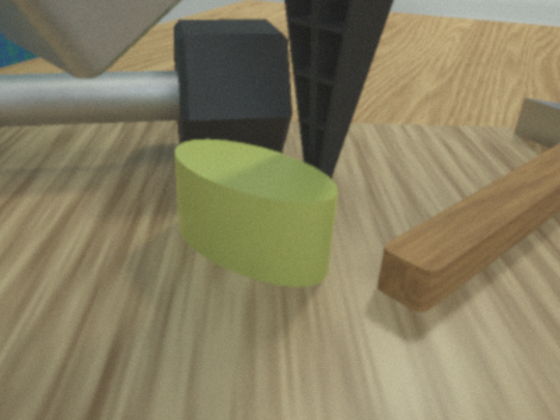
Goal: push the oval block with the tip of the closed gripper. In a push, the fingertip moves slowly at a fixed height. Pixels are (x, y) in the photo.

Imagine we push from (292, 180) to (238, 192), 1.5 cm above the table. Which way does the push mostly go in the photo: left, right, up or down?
left

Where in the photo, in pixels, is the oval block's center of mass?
(249, 207)

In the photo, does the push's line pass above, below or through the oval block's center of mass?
Above it

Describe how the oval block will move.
It slides, and turns counterclockwise by about 20° (seen from above).
